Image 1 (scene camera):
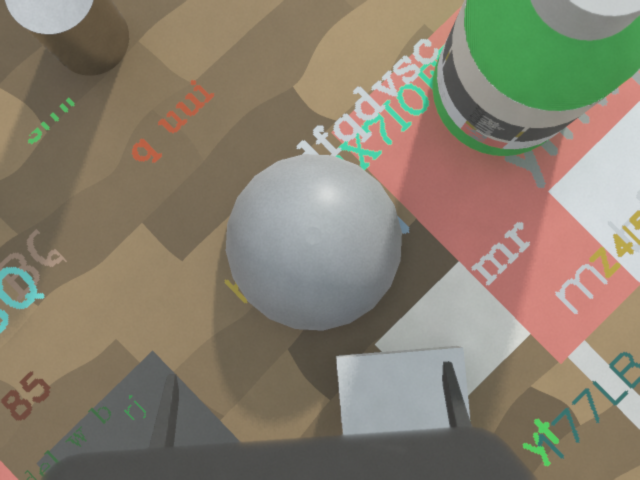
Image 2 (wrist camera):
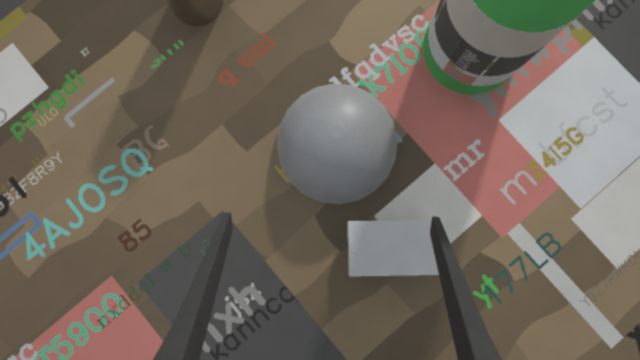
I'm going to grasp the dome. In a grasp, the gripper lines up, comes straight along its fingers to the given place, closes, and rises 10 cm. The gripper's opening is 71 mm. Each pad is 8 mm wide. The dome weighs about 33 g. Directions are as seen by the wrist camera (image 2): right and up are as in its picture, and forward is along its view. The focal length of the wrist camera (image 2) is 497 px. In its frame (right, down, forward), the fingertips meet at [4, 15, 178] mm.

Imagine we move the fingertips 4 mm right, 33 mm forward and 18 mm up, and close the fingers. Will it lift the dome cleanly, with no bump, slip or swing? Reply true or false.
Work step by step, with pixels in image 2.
Open fingertips: [254, 171] and [422, 174]
Their height above the table: 35 mm
Way in: clear.
Between the pads: nothing. They close 9 mm short of it.
Answer: false

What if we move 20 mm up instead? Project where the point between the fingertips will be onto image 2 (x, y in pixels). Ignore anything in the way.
[331, 165]

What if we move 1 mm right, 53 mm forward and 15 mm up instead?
[331, 180]

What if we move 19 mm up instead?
[331, 169]

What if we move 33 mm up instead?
[331, 129]
